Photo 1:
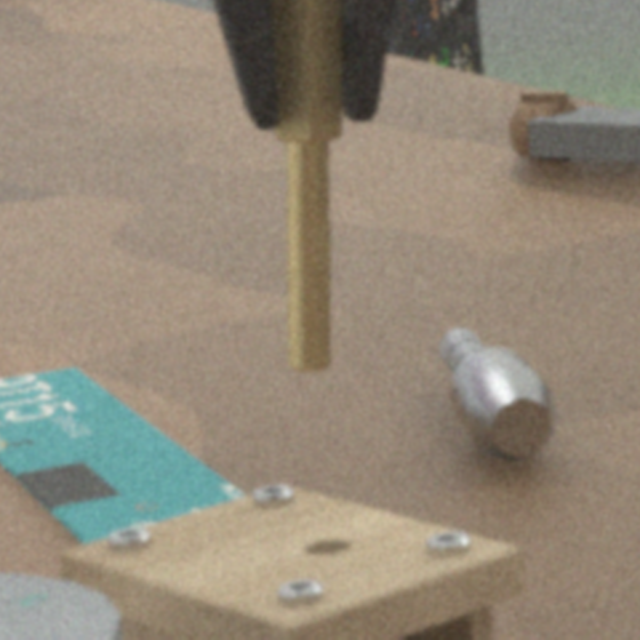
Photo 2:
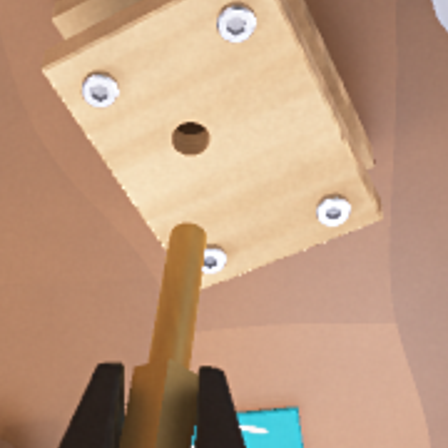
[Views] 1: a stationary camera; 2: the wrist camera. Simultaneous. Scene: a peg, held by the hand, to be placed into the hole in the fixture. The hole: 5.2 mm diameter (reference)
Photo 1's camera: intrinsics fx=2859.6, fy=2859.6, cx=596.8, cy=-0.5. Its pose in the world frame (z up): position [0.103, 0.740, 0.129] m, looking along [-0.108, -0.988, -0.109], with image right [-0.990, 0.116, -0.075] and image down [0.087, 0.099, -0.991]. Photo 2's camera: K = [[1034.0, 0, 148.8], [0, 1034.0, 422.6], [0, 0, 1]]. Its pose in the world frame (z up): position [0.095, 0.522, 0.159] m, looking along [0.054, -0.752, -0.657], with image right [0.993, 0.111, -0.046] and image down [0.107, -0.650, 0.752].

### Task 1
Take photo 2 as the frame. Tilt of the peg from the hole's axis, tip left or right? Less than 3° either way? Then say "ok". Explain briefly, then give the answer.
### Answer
Tip at [188, 235]
30 mm back along its center line: [160, 421]
If it were straight, that would be at [182, 422]
The difference has a component of 22.7 px left
At about 9.85 px/mm, that's 22.7 / 9.85 = 2.3 mm
Its rear end leans asin(2.3 / 30) = 4° that way, so its tip points right
=> Right
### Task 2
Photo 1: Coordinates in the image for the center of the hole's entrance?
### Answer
[327, 547]
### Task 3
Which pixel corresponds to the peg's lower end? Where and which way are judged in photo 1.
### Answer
[309, 368]
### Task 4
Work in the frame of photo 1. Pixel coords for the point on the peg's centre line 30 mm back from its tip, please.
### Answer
[307, 84]
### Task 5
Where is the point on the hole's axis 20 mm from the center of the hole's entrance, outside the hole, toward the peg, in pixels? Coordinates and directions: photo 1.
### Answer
[311, 362]
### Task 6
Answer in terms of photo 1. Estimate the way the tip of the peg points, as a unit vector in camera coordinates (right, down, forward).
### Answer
[0.00, 1.00, 0.09]
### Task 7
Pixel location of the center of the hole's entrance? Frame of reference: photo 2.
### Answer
[190, 139]
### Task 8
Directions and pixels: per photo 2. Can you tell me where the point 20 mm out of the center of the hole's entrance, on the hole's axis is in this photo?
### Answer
[187, 234]
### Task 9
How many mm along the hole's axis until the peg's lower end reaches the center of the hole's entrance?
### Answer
19.2 mm
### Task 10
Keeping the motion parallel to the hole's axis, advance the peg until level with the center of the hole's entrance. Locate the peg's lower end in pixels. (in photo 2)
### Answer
[191, 143]
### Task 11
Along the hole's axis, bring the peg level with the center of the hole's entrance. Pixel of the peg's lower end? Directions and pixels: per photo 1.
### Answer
[325, 545]
